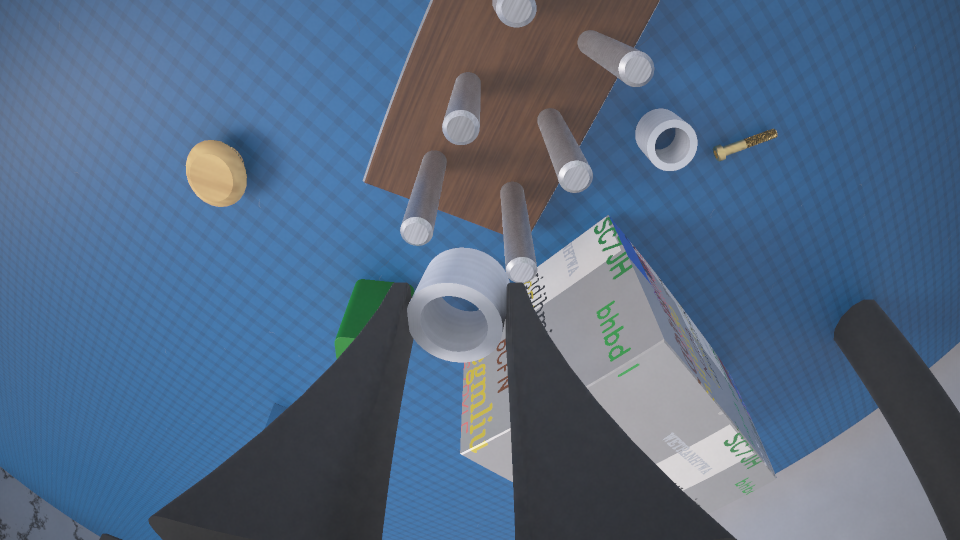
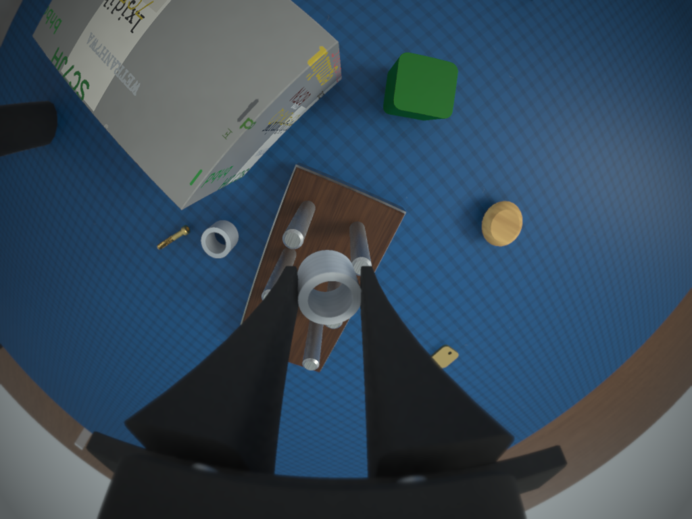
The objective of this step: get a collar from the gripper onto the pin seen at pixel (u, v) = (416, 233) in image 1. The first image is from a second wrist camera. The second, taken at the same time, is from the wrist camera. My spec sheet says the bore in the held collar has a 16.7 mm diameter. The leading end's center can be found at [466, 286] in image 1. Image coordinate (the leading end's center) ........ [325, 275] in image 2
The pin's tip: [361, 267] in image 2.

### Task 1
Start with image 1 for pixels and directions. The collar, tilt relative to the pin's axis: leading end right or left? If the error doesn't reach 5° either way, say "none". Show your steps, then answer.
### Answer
Leading end at [466, 286]
10 mm back along its center line: [459, 306]
If it were straight, that would be at [465, 309]
The difference has a component of 6.3 px left
At about 3.94 px/mm, that's 6.3 / 3.94 = 1.6 mm
Its tail end leans asin(1.6 / 10) = 9° that way, so its leading end points right
So: Right
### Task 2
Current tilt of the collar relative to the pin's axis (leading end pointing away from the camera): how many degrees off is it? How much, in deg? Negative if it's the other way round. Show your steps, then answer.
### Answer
If it were straight, the collar would be seen about 37° from end-on
It's seen about 34° from end-on
Its tail end leans 37 - 34 = 3° toward the camera, so its leading end points away from the camera
So: 3
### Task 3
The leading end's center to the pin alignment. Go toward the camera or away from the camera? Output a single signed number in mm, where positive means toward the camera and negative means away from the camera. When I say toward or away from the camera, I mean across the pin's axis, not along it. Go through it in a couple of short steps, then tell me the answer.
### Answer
Image 1: leading end at [466, 286], pin at [416, 233]
Image 2: leading end at [325, 275], pin at [361, 267]
Let g be the gap along the axis, d the offset away from image 1's camera, and s the offset to the right in image 1
s ≈ 16.5 mm
In image 1 it looks 10.4 mm out along the axis: 0.52 g + 0.85 d - 0.1 s = 10.4
In image 2 it looks 1.6 mm out along the axis: 0.43 g - 0.86 d - 0.26 s = 1.6
Solving: g = 18.9 mm, d = 2.6 mm
So: 2.6
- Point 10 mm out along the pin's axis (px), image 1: [411, 251]
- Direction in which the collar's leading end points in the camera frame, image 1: [0.15, -0.50, 0.85]
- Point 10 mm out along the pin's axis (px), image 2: [362, 277]
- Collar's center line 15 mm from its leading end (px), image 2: [329, 295]
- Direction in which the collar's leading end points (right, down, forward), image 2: [-0.15, -0.47, 0.87]
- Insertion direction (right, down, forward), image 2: [0.00, -0.41, 0.91]
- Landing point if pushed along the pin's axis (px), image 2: [328, 257]
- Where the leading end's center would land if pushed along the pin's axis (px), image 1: [468, 249]
